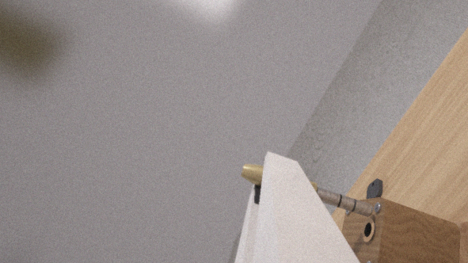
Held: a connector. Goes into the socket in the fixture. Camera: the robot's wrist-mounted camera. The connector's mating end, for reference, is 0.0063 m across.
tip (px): (370, 211)
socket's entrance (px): (368, 229)
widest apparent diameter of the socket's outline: 15 px
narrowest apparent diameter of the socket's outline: 7 px
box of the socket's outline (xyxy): [364, 222, 371, 237]
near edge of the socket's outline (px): (371, 231)
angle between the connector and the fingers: 97 degrees
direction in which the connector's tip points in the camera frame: [0.95, 0.31, 0.02]
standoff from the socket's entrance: 1.9 mm
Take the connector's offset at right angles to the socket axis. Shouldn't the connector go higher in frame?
No
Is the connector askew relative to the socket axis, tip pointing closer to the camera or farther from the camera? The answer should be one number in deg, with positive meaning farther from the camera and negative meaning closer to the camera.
-8
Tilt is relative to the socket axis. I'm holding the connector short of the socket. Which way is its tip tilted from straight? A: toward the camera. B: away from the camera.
A
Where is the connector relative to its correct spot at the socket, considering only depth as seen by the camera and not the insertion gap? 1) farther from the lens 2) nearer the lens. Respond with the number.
2
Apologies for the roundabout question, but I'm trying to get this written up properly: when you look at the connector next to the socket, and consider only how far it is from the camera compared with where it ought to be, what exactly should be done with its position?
Move it farther from the camera
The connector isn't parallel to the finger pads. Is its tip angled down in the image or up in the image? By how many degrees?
up, 5 degrees
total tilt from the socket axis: 8 degrees
